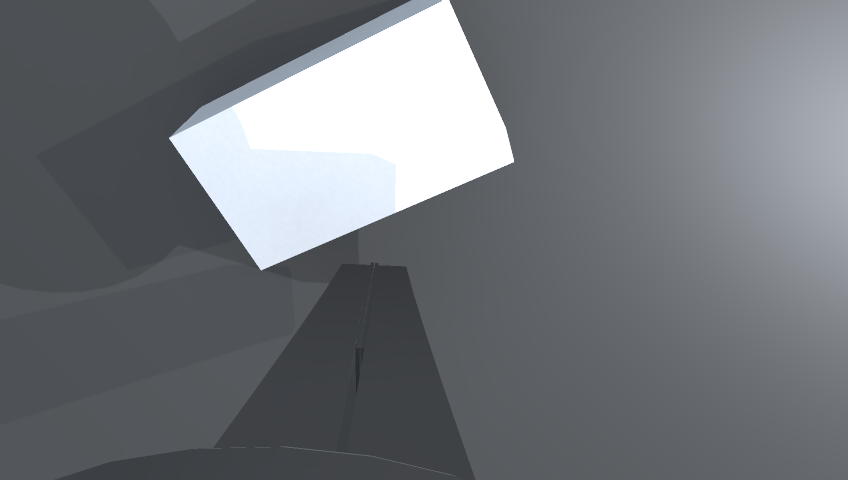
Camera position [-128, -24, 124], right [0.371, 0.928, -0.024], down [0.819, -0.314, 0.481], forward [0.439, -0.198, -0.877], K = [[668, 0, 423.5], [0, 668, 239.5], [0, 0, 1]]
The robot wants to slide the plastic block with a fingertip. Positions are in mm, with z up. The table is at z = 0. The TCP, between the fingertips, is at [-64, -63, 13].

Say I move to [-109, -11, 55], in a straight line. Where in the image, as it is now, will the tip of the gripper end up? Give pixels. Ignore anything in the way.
[630, 31]

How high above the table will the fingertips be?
55 mm

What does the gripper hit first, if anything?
Nothing
